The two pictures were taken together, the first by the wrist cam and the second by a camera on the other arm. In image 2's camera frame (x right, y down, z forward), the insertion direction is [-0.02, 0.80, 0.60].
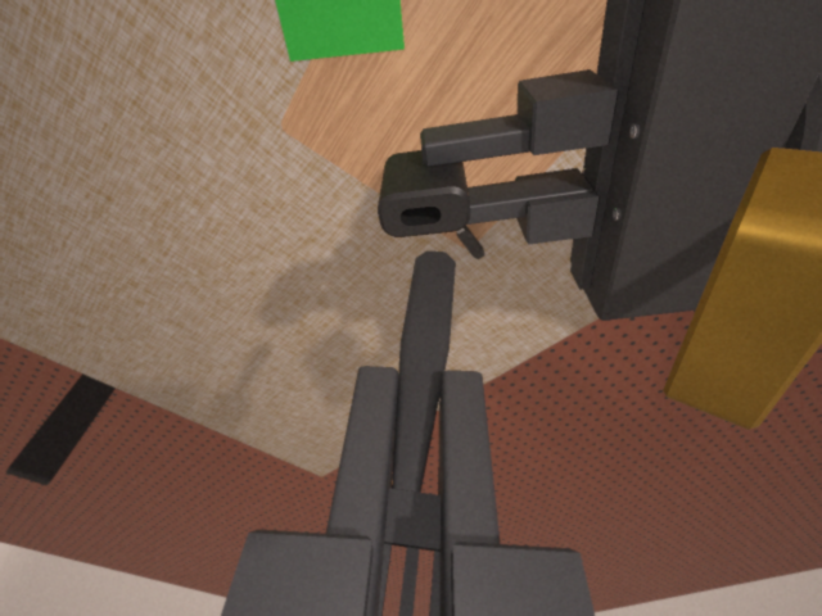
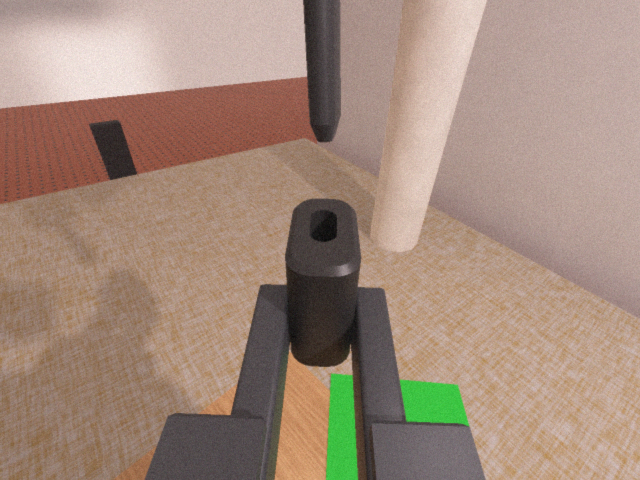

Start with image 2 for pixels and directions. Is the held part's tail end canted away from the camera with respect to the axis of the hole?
yes
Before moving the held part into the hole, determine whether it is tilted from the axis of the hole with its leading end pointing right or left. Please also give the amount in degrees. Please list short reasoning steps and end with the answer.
Leading end at (326, 137)
20 mm back along its center line: (323, 29)
If it were straight, that would be at (329, 29)
The difference has a component of 6.5 px left
At about 5.4 px/mm, that's 6.5 / 5.4 = 1.2 mm
Its tail end leans asin(1.2 / 20) = 3° that way, so its leading end points right
Answer: 3° right
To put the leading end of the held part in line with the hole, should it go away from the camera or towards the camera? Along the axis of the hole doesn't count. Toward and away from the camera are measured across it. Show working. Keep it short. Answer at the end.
Image 2: leading end at (326, 137), hole at (323, 224)
Image 1: leading end at (436, 254), hole at (420, 216)
Let g be the gap along the axis, d the offset away from image 2's camera, and s the offset to the right in image 2
s ≈ 0.1 mm
In image 2 it looks 19.1 mm out along the axis: 0.83 g + 0.56 d = 19.1
In image 1 it looks 5.4 mm across the axis (right is positive): -0.99 d - 0.13 s = 5.4
Solving: g = 26.7 mm, d = -5.5 mm
Answer: away
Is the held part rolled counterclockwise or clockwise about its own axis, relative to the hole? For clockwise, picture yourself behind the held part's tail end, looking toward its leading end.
clockwise
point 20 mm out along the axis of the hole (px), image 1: (420, 245)
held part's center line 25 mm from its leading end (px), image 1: (429, 308)
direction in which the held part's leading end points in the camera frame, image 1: [0.12, -0.72, 0.68]
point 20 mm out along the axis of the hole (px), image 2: (325, 157)
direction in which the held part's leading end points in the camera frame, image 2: [0.04, 0.86, 0.51]
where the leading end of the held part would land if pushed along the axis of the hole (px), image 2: (323, 236)
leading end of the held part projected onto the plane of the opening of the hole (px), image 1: (434, 214)
